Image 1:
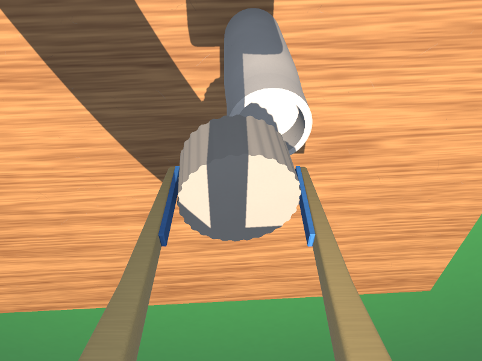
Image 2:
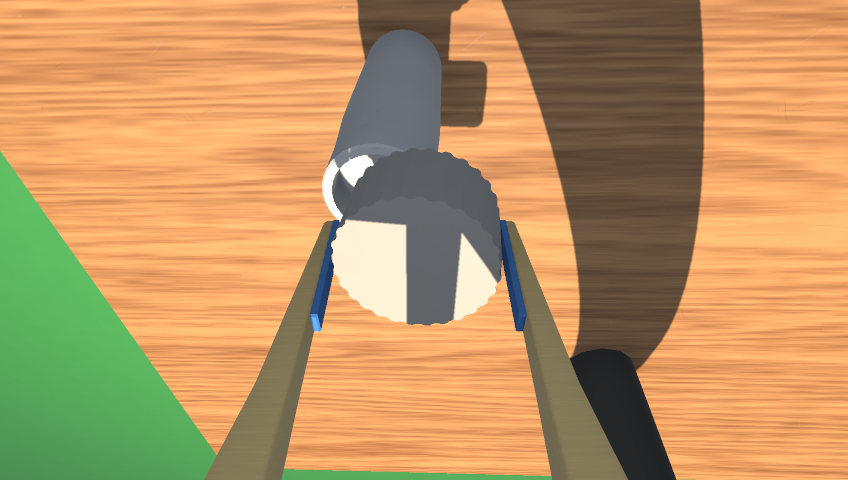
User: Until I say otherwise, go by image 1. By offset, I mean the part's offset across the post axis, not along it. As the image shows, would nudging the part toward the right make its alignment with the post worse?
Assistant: No

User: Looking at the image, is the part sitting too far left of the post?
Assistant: Yes

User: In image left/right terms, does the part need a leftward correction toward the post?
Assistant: No

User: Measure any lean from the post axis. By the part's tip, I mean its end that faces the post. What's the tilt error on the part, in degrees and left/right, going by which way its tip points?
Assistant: 3° left

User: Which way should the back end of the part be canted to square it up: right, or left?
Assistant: It should be canted left.

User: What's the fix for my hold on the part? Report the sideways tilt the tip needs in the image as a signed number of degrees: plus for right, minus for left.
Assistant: 3°

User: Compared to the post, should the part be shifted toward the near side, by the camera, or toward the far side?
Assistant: Toward the near side, 3.4 mm.

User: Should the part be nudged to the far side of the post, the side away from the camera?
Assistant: No
